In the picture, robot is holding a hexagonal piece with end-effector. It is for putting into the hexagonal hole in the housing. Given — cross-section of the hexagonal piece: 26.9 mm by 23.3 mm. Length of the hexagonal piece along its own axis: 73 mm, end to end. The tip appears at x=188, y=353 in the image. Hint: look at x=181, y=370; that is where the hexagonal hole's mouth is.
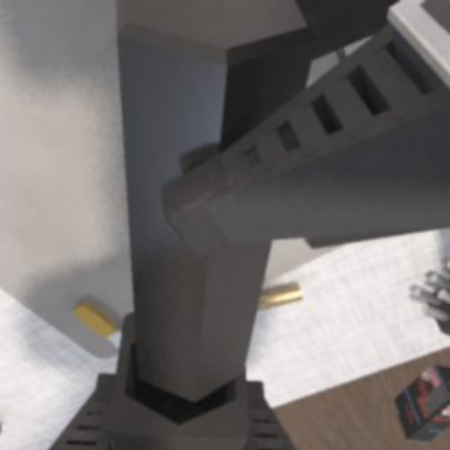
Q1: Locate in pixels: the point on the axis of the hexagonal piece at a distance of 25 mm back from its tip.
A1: x=193, y=277

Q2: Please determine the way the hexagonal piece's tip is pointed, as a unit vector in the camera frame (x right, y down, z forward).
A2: [-0.07, 0.61, 0.79]

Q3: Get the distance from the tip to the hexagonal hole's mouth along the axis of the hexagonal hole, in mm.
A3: 4.1

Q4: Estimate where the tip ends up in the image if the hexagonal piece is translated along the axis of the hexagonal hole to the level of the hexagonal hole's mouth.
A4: x=187, y=364

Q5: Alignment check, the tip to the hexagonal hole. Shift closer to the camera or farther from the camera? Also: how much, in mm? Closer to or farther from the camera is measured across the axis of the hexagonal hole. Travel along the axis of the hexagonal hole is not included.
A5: 1.9 mm closer

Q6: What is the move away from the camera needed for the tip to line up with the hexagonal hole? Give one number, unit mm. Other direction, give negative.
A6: -1.9

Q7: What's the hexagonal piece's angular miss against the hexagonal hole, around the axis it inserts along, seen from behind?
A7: 7 degrees counterclockwise

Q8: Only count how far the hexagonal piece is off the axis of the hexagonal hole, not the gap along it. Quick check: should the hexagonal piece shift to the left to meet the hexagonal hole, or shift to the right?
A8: It should shift to the left.
